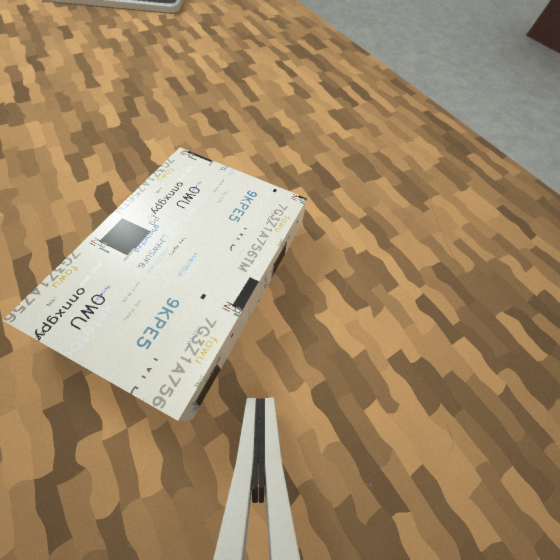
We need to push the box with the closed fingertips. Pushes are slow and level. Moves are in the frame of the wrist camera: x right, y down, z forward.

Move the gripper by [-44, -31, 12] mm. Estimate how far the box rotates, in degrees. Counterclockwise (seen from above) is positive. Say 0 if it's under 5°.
-19

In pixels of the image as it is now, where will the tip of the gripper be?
[175, 332]

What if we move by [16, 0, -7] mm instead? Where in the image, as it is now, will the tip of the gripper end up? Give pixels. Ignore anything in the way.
[295, 412]
